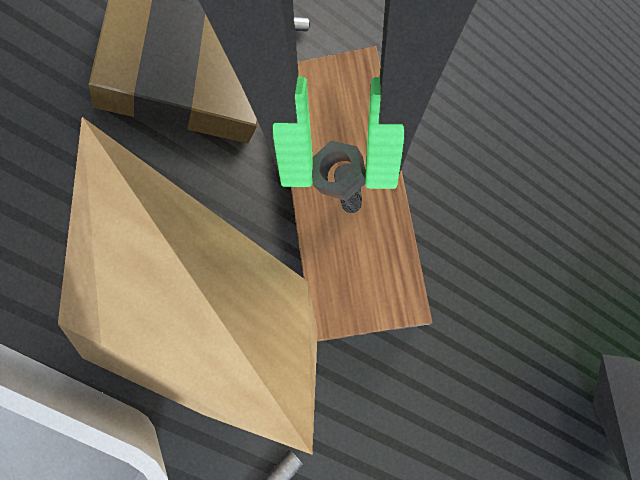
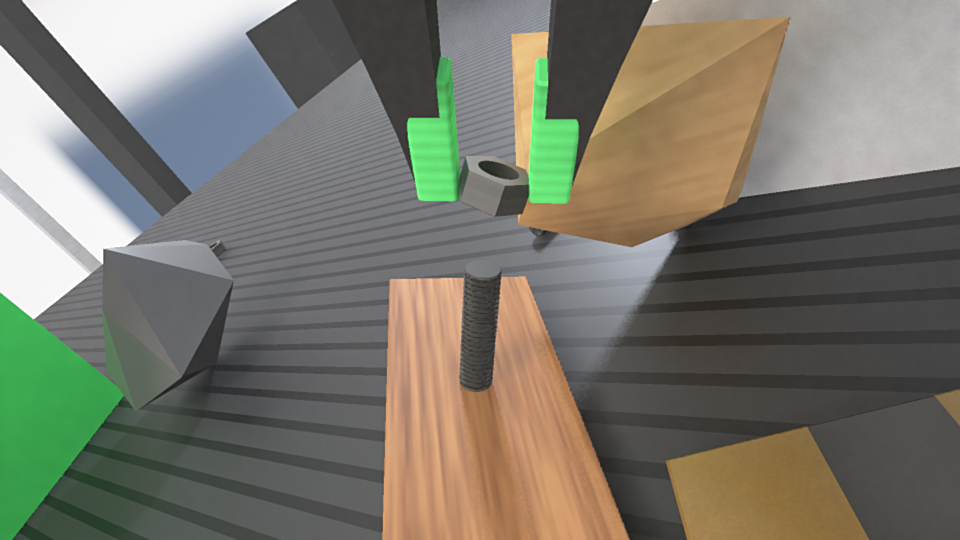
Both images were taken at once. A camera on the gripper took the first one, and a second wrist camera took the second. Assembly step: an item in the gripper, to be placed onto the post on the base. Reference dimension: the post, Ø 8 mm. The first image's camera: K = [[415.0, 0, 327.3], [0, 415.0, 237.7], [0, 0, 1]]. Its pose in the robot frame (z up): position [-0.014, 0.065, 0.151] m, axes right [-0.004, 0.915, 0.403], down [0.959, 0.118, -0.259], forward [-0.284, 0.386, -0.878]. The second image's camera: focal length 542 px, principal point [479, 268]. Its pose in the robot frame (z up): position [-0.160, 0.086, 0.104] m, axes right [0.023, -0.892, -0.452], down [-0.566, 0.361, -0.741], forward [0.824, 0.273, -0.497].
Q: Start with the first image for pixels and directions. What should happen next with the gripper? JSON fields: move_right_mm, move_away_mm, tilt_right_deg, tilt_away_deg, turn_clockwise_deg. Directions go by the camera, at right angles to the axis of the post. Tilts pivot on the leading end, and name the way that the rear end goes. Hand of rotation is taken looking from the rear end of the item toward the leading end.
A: {"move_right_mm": 1.2, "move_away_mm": 4.8, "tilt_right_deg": 12, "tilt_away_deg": -3, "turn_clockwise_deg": 0}
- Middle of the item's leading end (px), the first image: [342, 175]
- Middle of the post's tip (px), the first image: [346, 175]
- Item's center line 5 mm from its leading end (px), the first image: [337, 168]
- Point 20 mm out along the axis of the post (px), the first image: [342, 147]
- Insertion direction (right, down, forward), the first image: [0.11, 0.20, 0.97]
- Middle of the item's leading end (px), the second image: [489, 200]
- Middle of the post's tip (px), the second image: [483, 268]
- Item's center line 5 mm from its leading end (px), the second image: [496, 178]
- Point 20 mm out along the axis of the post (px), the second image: [489, 176]
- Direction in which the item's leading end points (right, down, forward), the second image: [-0.27, 0.82, 0.50]
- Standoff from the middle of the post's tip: 13.0 mm
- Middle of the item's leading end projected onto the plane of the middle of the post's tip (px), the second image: [485, 257]
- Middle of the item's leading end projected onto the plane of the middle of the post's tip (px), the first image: [345, 190]
